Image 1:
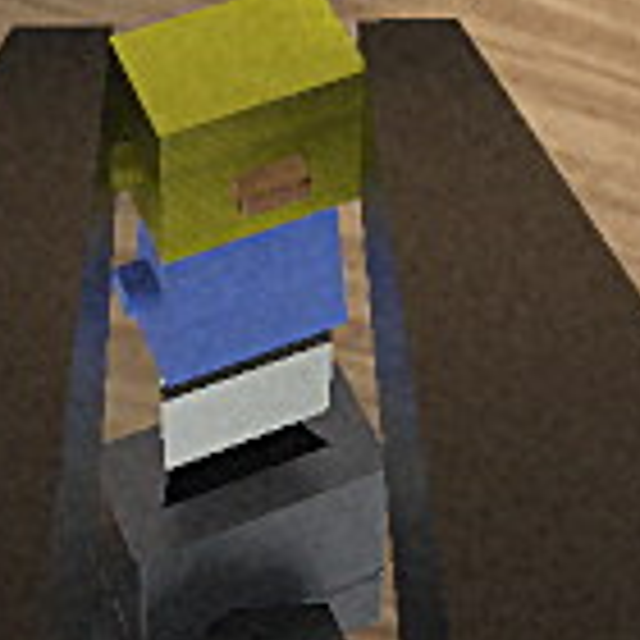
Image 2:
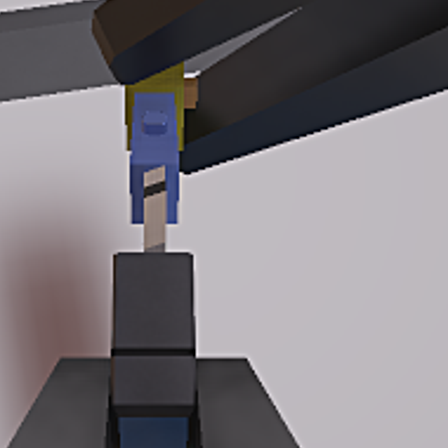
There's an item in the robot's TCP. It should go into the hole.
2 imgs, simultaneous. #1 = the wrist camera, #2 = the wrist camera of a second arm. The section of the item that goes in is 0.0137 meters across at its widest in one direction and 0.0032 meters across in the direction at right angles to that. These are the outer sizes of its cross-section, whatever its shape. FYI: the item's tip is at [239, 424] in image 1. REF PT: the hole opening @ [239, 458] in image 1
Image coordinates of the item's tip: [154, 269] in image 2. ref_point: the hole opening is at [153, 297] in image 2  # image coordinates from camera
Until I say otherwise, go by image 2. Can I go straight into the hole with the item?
Yes. It's lined up and straight, so guide it straight in.
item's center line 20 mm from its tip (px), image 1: [239, 263]
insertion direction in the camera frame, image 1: [0.01, 0.77, 0.64]
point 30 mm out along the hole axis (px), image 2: [153, 137]
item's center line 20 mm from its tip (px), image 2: [154, 163]
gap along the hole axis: 0.48 cm
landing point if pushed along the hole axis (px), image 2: [154, 297]
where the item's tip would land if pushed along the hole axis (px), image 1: [240, 459]
